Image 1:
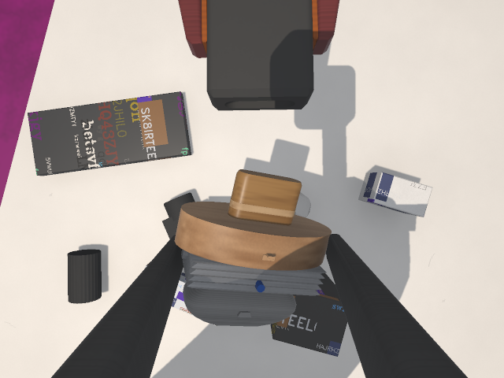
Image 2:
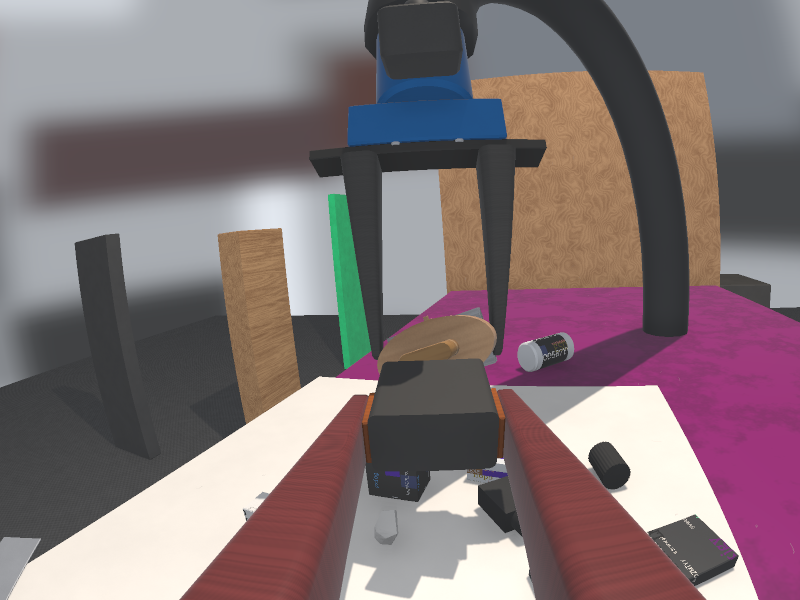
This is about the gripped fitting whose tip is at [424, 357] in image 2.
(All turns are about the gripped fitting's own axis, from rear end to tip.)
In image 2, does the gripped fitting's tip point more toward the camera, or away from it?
toward

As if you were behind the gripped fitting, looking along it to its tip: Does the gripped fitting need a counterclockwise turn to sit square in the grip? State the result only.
yes
